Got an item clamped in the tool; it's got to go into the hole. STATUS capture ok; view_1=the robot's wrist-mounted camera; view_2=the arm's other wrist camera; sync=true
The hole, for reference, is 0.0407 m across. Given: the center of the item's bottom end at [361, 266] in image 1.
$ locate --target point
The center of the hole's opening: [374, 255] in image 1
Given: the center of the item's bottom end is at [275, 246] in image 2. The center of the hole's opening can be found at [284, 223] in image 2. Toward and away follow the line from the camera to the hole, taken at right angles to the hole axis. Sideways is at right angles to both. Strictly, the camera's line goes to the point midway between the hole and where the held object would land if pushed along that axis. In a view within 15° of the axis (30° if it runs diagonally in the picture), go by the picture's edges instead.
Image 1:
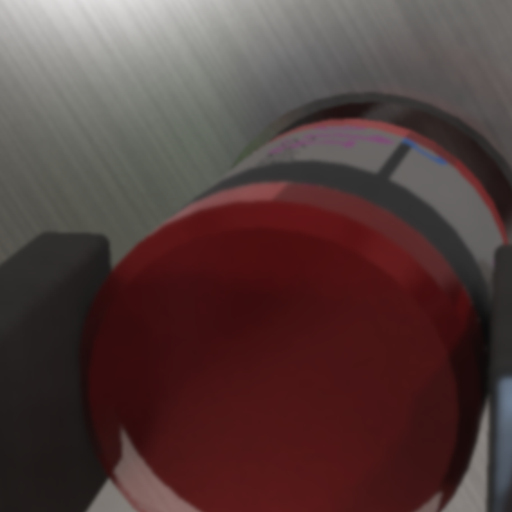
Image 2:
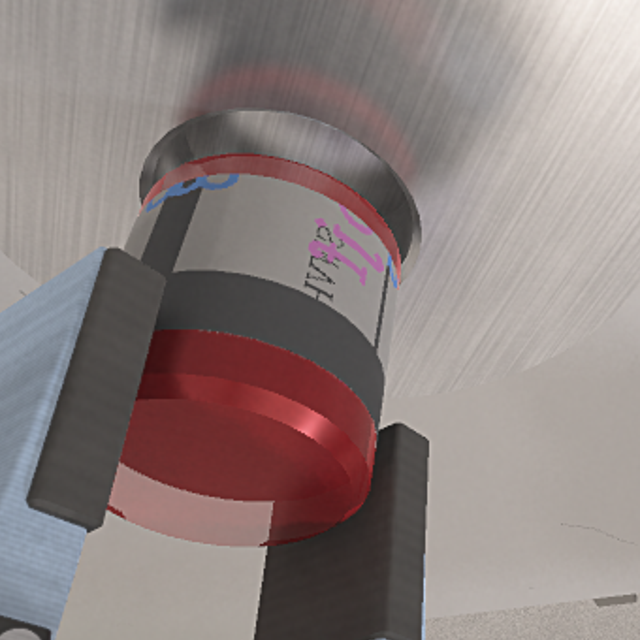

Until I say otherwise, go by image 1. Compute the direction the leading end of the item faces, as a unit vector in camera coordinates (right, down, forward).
[0.04, -0.27, 0.96]
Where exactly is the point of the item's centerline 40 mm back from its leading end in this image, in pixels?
[279, 395]
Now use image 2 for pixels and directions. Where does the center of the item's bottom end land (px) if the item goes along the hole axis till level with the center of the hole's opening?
[283, 219]
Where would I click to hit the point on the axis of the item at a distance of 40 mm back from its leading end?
[216, 465]
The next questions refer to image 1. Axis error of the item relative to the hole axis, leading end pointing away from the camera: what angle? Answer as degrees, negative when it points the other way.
0.0
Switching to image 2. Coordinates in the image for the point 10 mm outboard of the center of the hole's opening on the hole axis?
[272, 268]
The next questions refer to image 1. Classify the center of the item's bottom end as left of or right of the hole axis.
Left
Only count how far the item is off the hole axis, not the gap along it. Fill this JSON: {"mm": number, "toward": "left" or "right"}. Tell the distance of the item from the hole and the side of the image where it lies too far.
{"mm": 0.8, "toward": "left"}
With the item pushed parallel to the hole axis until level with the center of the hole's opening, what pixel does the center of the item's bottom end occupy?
[369, 251]
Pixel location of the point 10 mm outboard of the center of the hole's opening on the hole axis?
[360, 279]
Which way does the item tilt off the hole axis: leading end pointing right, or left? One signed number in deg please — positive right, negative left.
0.1
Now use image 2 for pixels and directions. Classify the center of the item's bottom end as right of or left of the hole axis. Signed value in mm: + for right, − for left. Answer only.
-0.3
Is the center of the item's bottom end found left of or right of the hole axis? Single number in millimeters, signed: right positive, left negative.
-0.3
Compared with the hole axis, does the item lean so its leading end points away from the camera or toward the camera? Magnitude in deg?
Away, 0.1°
